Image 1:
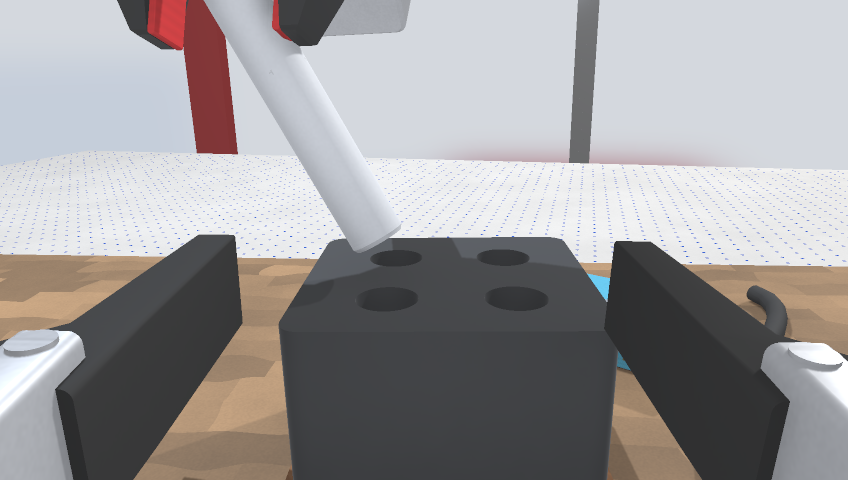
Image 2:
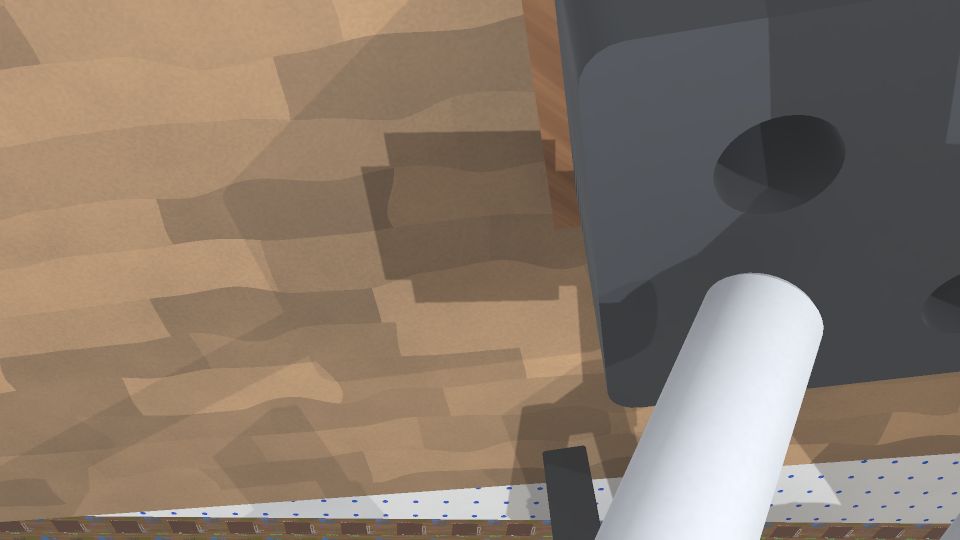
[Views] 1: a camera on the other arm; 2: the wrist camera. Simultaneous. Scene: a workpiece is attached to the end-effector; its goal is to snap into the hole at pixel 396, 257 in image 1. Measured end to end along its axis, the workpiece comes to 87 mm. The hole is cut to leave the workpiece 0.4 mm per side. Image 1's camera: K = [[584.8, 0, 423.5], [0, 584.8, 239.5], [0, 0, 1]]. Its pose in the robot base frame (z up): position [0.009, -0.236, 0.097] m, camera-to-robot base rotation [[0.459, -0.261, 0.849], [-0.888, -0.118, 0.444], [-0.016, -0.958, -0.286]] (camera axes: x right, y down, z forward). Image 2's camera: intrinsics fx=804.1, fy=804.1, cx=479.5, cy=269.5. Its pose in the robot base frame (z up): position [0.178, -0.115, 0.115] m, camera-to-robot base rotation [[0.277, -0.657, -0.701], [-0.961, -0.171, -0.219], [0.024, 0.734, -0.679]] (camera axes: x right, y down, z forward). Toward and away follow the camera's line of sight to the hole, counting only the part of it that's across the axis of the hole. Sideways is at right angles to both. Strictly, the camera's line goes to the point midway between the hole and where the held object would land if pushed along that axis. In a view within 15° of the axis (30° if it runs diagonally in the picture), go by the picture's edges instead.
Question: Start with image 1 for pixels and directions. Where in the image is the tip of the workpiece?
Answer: [379, 240]

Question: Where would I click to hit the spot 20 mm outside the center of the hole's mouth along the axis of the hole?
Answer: [393, 182]

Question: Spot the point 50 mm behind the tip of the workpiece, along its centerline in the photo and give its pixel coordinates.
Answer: [265, 47]

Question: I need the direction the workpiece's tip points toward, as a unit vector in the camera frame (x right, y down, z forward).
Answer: [0.49, 0.86, 0.15]

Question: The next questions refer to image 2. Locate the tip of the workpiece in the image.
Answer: [763, 312]

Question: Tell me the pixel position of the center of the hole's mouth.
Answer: [778, 167]

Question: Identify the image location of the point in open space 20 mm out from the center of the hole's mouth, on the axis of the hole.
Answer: [839, 311]

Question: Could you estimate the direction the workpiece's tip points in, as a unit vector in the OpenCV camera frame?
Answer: [0.47, -0.64, 0.61]

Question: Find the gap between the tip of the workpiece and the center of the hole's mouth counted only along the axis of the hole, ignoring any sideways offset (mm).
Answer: 8.8 mm

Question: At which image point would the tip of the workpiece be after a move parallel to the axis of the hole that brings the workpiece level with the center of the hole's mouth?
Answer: [744, 255]

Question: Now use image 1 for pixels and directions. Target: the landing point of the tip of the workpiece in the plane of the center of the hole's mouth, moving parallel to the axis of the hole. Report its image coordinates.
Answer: [380, 275]

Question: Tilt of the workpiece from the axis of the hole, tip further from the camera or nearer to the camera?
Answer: Nearer

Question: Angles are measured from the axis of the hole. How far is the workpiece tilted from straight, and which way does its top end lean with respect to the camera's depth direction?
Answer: 9 degrees, top end away from the camera

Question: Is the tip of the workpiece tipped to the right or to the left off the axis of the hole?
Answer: Right

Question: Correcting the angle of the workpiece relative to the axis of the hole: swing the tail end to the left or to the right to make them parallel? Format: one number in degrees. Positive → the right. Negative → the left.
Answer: 28

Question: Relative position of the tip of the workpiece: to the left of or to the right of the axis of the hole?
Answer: Left

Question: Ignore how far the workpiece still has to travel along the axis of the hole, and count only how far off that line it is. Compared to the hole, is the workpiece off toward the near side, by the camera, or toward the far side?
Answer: Toward the near side, 13.0 mm.

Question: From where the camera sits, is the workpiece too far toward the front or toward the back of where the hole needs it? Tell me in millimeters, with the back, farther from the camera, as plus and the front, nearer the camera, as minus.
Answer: -13.0 mm
